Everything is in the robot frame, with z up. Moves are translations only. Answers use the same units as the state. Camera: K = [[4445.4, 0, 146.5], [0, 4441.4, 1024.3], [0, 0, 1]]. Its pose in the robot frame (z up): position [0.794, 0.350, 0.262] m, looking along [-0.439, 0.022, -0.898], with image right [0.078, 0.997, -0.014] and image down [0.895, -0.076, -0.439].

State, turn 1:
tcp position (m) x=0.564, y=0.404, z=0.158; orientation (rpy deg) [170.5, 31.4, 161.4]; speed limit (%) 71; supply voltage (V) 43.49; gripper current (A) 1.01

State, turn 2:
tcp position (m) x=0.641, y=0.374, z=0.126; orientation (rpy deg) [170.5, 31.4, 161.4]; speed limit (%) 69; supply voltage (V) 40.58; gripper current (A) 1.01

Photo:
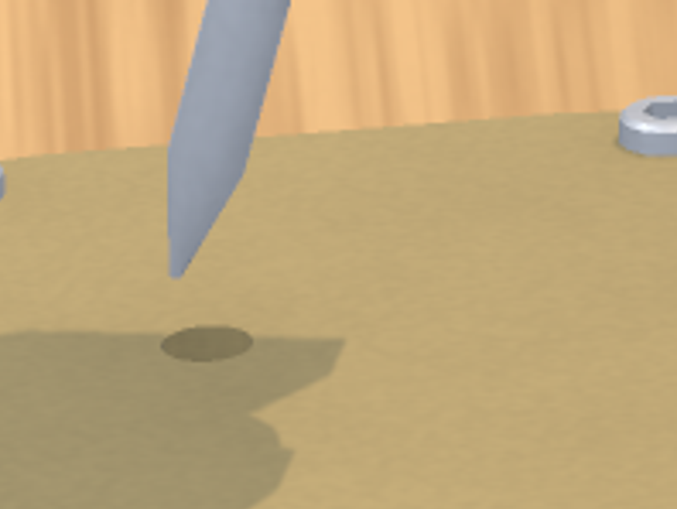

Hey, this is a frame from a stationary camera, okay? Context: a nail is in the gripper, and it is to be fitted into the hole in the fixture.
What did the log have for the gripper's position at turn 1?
x=0.564, y=0.404, z=0.158
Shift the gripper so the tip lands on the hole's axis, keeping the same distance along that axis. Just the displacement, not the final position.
x=-0.003, y=0.001, z=-0.002
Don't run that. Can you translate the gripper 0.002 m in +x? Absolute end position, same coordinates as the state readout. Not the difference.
x=0.643, y=0.374, z=0.126
